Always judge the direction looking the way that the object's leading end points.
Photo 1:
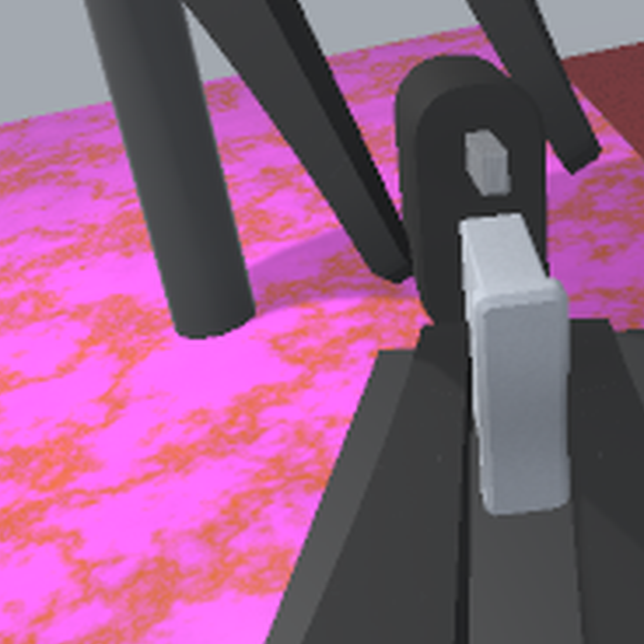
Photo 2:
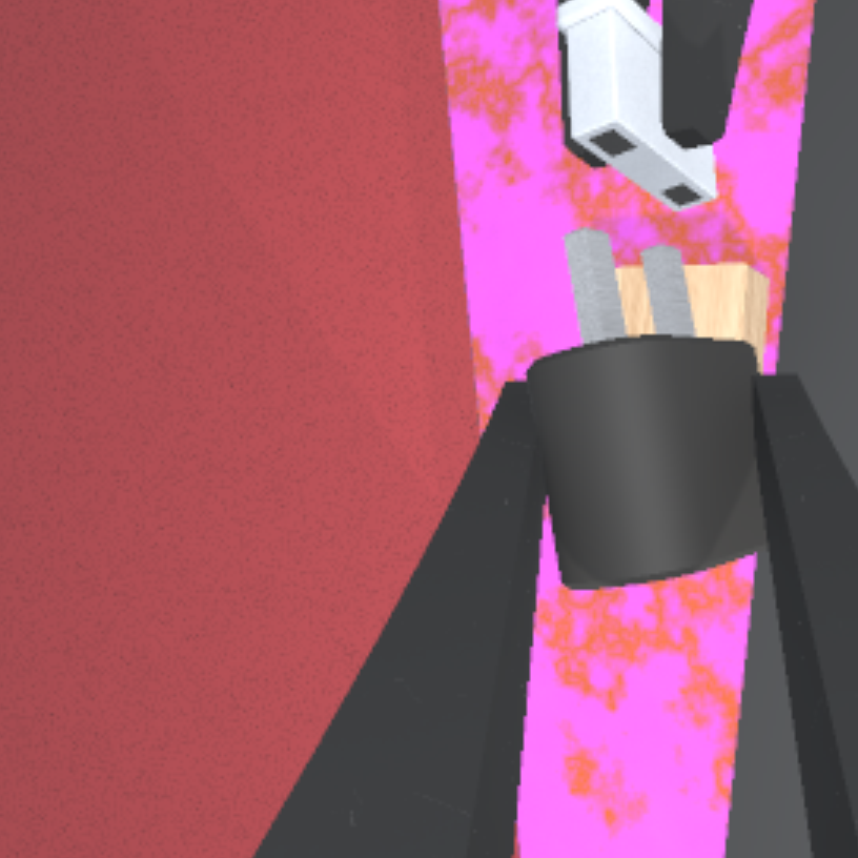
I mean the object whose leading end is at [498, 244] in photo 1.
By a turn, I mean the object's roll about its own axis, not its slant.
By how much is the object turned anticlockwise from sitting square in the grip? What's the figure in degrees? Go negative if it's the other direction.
31.0
